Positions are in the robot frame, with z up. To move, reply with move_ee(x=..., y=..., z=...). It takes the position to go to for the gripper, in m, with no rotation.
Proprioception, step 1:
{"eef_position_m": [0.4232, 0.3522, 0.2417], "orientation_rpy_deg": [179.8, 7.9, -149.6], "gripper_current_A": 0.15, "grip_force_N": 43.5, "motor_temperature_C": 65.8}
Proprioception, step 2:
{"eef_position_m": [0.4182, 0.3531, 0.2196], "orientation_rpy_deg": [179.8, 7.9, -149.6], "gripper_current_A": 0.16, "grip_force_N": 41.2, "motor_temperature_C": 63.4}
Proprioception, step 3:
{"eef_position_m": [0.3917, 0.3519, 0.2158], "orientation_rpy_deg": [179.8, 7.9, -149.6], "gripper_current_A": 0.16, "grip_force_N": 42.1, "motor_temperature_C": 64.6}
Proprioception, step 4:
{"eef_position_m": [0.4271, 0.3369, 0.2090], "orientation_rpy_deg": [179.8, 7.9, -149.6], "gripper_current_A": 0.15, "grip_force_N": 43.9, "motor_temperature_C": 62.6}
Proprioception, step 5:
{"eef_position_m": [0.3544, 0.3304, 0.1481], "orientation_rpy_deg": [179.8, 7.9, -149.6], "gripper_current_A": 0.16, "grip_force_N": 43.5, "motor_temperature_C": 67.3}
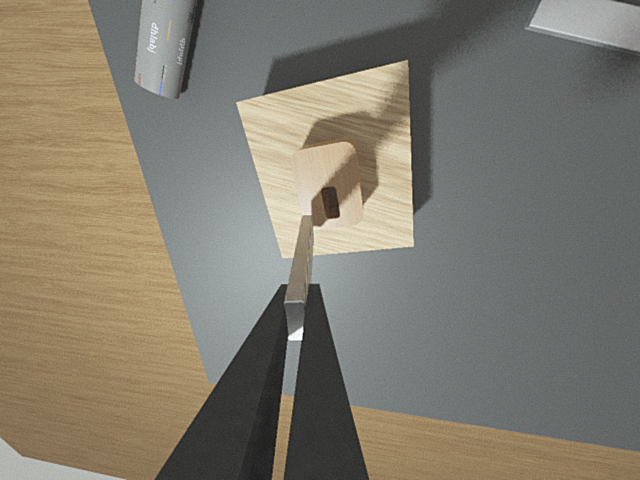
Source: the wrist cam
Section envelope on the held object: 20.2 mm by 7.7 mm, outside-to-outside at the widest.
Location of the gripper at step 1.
[0.4232, 0.3522, 0.2417]
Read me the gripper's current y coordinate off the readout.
0.3304 m
